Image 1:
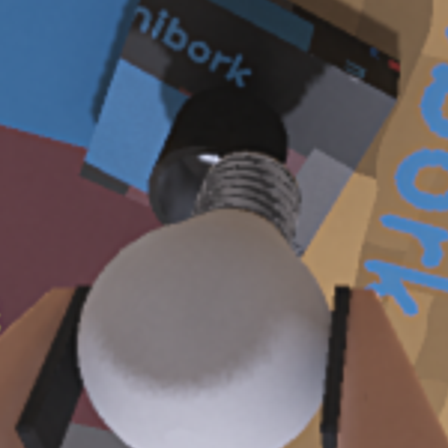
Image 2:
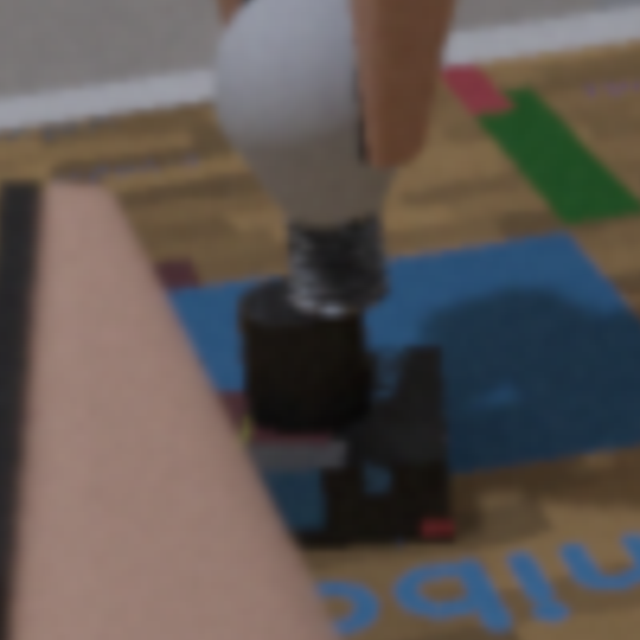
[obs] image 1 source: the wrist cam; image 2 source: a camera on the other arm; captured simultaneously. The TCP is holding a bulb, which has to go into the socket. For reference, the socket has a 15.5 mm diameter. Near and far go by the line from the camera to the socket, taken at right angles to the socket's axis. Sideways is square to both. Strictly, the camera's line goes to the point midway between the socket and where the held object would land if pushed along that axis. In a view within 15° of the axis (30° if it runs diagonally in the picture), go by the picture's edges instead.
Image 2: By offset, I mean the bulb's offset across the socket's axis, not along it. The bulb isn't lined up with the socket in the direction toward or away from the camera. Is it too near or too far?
Too near

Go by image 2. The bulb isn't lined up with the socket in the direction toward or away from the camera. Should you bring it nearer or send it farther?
Farther

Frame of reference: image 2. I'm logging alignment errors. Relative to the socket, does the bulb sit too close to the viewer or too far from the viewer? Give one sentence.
It sits too close to the viewer.

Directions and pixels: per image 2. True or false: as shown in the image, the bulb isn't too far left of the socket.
True
